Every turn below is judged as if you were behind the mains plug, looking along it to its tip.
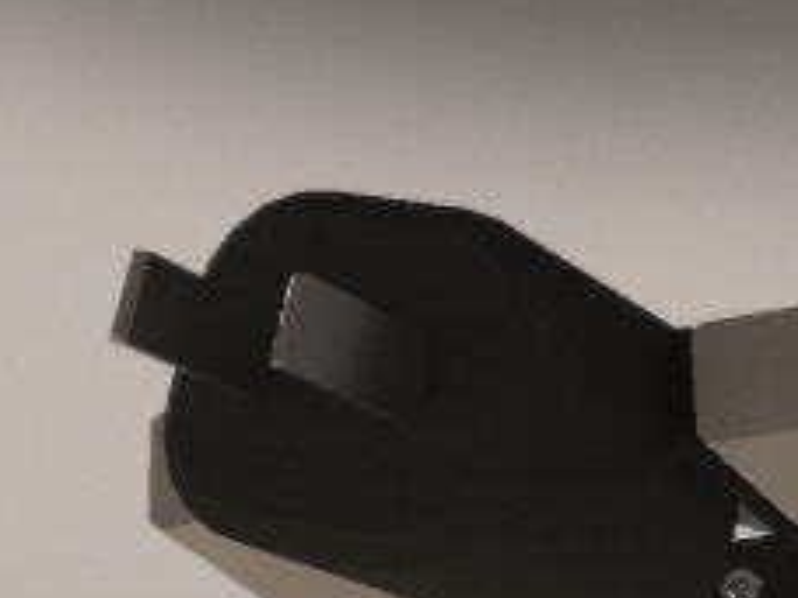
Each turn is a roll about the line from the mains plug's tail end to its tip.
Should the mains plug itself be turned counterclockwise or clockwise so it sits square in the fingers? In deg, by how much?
Clockwise, 18.2°
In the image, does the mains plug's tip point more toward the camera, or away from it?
Toward
